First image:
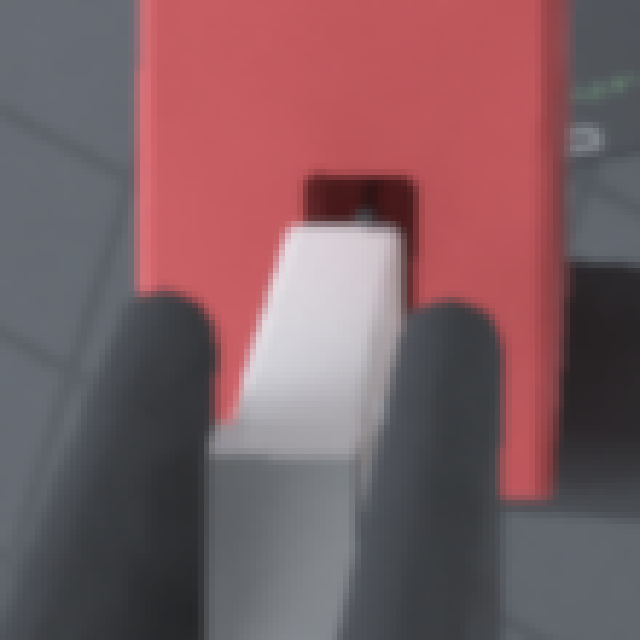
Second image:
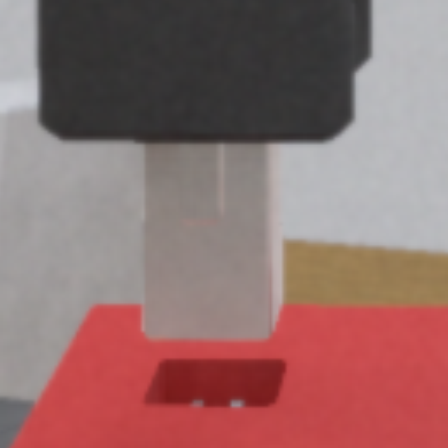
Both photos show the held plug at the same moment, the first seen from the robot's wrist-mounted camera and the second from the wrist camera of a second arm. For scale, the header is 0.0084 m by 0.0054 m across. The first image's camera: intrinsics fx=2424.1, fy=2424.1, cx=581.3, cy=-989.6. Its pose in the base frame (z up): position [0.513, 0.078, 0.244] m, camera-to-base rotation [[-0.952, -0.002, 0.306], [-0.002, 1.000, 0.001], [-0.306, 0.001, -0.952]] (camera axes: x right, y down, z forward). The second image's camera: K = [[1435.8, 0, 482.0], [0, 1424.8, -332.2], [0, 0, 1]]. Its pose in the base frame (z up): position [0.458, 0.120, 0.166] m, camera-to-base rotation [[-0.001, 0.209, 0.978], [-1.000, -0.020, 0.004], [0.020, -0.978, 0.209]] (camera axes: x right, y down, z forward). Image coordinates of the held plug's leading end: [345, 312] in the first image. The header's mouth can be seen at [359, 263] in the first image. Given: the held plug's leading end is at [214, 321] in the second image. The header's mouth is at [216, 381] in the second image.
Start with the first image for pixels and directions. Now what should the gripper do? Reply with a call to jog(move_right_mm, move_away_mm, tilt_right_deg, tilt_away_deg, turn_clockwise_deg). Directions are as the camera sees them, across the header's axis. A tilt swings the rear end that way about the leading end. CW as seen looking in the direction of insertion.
jog(0.1, -0.1, 0, 0, 0)
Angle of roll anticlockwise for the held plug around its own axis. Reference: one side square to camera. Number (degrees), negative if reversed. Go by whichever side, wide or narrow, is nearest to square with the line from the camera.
13
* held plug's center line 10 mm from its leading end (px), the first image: [311, 450]
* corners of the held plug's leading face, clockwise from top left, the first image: [290, 222], [401, 225], [400, 403], [288, 399]
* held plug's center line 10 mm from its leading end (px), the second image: [212, 169]
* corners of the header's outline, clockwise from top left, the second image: [161, 358], [288, 359], [275, 406], [140, 405]
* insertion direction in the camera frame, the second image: [0.00, 1.00, 0.06]
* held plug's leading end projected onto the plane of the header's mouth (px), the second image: [215, 380]
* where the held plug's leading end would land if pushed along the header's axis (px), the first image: [356, 265]
